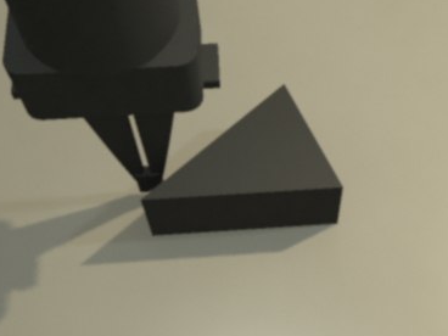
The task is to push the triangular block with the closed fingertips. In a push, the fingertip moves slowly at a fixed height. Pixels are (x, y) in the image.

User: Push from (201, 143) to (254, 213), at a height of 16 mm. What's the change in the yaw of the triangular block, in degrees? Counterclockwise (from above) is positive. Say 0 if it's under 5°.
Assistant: 29

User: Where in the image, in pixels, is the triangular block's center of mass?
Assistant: (258, 175)
